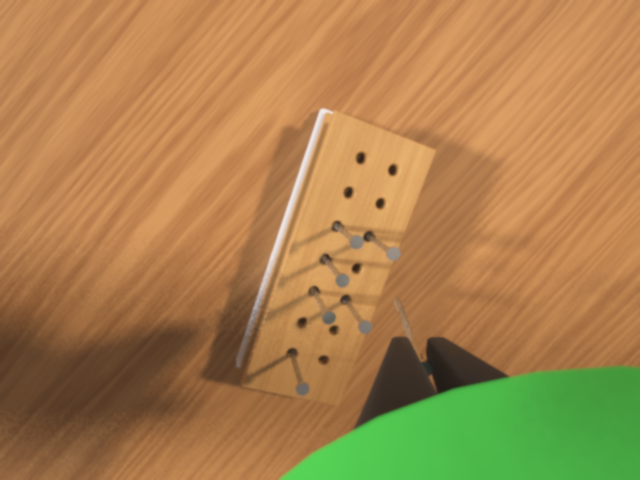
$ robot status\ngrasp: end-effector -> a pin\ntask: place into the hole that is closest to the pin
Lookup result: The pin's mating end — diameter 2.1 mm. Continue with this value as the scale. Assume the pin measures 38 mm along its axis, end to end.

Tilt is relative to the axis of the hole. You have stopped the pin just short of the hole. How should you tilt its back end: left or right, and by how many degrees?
Right, 11°
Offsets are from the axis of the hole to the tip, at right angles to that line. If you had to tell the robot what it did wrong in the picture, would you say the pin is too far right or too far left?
I'd say it's too far right.
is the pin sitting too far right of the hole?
yes
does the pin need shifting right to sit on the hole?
no
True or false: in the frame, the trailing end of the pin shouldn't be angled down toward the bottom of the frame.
True
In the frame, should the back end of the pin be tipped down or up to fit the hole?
up
